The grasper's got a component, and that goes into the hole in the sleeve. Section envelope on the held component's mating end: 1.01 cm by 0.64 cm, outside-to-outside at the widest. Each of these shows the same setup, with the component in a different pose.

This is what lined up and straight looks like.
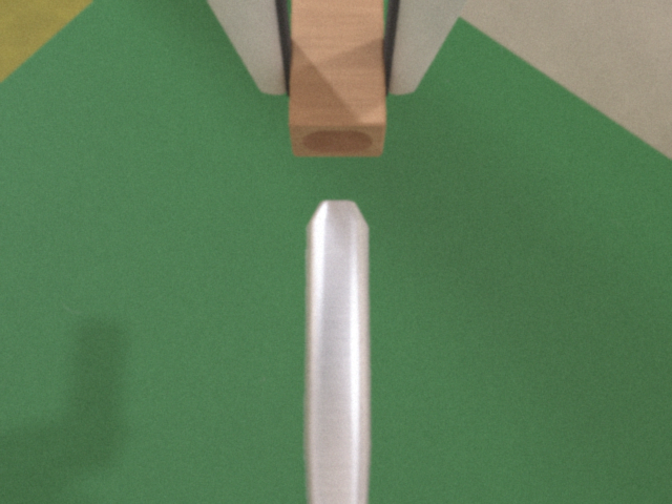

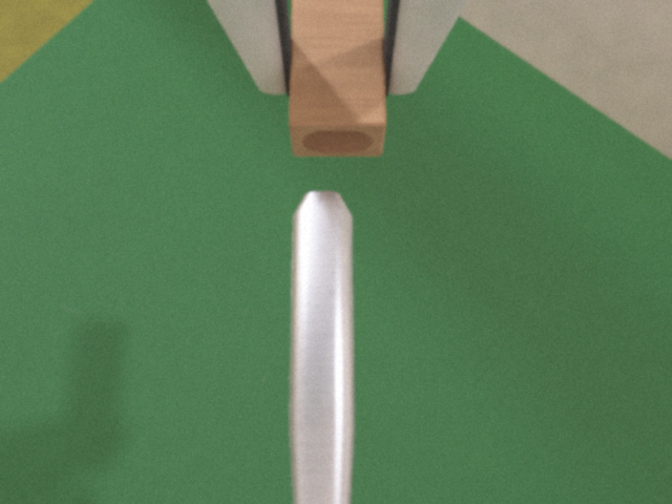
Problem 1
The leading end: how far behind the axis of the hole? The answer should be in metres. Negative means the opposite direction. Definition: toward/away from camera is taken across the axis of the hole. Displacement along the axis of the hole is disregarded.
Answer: 0.003
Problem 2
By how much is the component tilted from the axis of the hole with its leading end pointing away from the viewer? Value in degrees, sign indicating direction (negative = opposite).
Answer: 3
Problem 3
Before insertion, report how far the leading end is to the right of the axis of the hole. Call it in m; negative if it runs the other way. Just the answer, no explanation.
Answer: -0.003
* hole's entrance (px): (337, 142)
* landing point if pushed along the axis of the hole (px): (322, 149)
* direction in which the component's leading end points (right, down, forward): [-0.01, -0.94, 0.35]

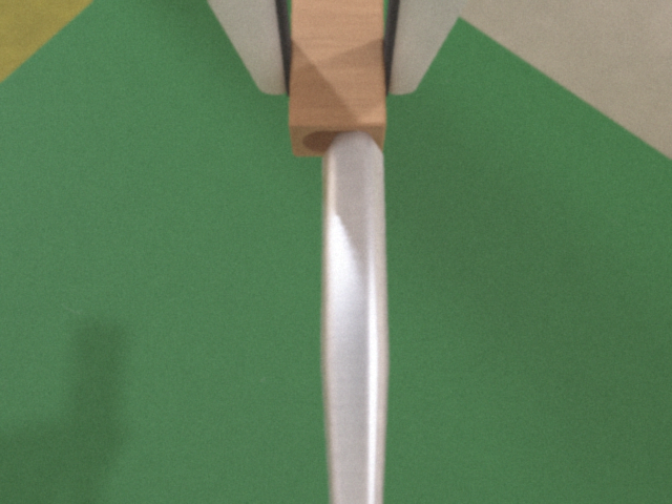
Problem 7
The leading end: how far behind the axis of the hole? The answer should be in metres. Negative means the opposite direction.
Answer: -0.002
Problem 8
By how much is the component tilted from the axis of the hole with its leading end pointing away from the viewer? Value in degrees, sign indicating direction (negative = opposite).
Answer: 5
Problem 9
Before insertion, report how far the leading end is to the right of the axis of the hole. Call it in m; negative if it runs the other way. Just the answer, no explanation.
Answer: 0.003
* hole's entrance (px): (337, 142)
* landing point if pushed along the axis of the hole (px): (352, 135)
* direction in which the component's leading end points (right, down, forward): [0.00, -0.92, 0.38]

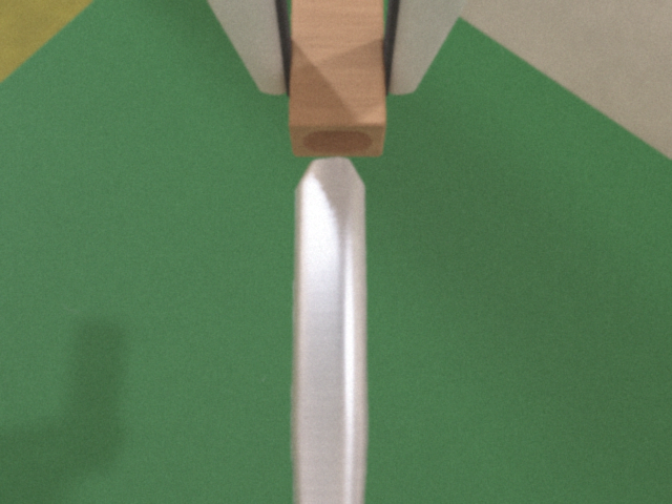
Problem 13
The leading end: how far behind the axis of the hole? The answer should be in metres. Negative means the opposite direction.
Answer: -0.015
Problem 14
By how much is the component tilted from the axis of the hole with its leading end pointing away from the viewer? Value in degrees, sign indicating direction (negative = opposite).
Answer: 0
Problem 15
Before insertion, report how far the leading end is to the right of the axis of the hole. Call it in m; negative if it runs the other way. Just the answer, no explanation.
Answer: -0.001
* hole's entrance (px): (337, 142)
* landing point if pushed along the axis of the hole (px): (330, 97)
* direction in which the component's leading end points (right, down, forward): [0.00, -0.95, 0.30]

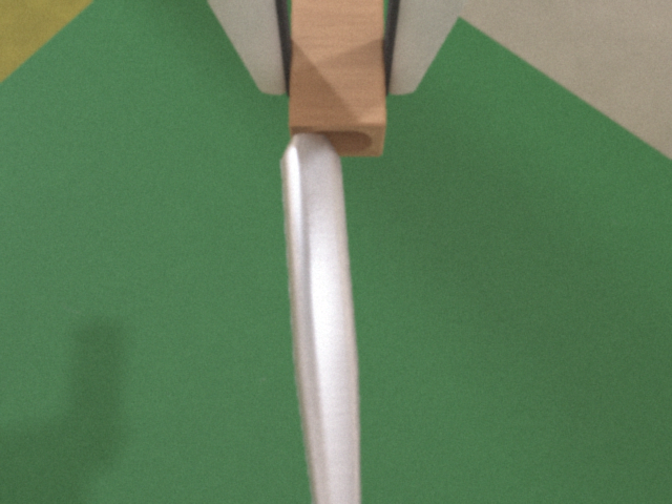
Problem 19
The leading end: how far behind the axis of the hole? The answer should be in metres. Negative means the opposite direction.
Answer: -0.002
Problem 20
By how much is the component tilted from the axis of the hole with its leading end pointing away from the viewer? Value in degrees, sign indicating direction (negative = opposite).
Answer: -3
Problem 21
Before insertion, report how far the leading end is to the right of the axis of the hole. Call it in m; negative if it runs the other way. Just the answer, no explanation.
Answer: -0.005
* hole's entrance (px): (337, 142)
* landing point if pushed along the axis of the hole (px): (309, 135)
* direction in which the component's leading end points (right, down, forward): [-0.08, -0.97, 0.25]

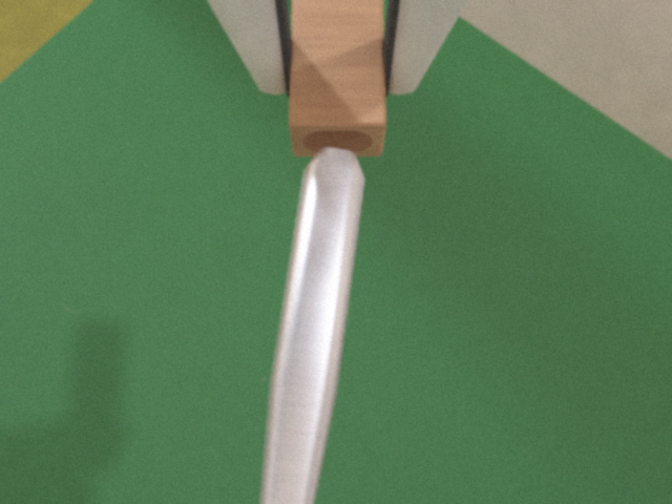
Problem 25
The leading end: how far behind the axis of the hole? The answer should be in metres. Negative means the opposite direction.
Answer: -0.003
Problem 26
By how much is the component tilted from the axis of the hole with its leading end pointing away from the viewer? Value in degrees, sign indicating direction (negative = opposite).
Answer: 0
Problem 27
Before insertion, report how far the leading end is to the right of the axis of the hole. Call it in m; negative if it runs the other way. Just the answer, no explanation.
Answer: 0.000
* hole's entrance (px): (337, 142)
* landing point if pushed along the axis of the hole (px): (337, 134)
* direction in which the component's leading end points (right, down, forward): [0.13, -0.94, 0.31]

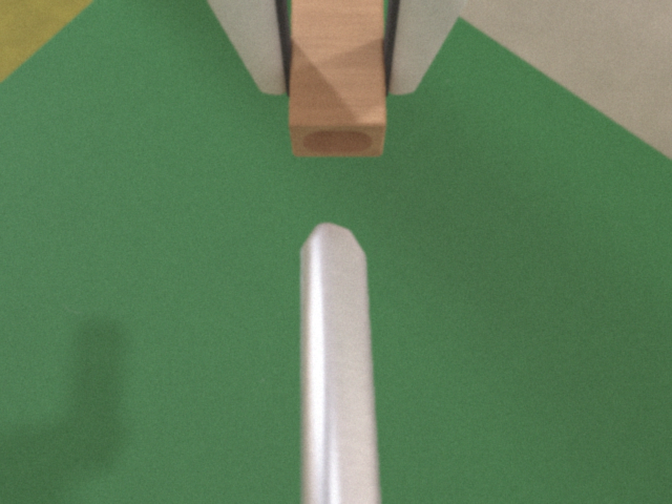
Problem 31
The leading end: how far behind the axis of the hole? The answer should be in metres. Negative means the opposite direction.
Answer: -0.009
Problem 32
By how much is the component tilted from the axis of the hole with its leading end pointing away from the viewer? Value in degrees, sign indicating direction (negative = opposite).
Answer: 16
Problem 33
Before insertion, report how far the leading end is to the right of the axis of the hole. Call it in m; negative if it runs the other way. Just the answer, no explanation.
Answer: -0.001
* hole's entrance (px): (337, 142)
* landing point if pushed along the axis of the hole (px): (332, 115)
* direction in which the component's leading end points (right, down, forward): [-0.03, -0.83, 0.56]

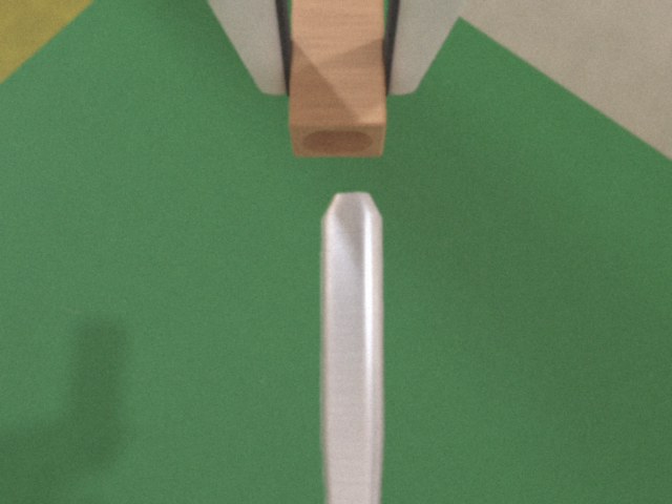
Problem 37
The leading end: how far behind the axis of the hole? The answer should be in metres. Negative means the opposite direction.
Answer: -0.001
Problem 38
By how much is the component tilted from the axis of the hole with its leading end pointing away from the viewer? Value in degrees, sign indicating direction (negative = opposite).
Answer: -7
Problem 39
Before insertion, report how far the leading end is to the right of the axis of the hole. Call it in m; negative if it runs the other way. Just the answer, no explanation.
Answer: 0.002
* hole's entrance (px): (337, 142)
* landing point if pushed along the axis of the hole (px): (351, 140)
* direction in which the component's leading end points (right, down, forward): [0.00, -0.98, 0.18]
